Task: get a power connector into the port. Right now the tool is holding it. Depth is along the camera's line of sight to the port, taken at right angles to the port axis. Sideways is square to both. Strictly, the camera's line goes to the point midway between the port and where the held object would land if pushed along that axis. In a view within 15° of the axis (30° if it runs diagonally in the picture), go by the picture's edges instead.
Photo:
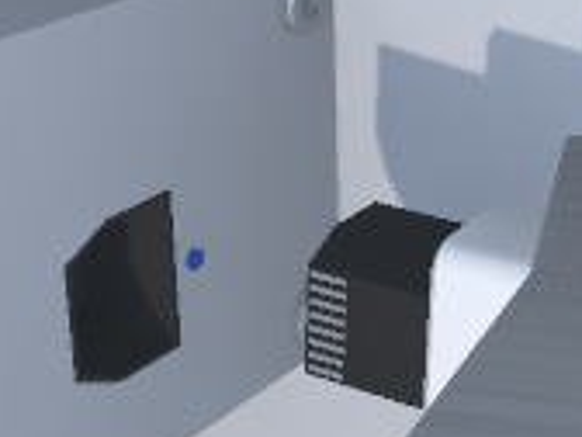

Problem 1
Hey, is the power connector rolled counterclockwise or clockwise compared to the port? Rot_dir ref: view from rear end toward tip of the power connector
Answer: Clockwise
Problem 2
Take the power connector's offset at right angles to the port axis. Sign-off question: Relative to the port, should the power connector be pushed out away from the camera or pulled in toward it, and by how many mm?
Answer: In toward the camera, 7.9 mm
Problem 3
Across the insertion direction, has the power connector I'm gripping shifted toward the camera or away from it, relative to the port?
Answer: It has shifted away from the camera.
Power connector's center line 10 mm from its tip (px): [439, 324]
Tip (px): [338, 295]
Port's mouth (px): [124, 296]
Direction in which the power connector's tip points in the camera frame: [-0.90, -0.18, 0.39]
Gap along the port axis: 15.5 mm
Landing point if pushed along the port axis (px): [207, 248]
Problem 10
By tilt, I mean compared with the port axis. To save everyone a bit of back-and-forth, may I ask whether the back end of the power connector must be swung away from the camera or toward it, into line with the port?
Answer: Toward
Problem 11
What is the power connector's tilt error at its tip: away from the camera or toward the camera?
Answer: The tip is off by 5.9° toward the camera.
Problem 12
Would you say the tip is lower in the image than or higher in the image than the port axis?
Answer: Higher
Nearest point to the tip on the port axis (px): [259, 349]
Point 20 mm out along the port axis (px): [302, 366]
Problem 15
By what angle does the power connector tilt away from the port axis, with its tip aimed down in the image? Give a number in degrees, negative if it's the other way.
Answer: 3.4
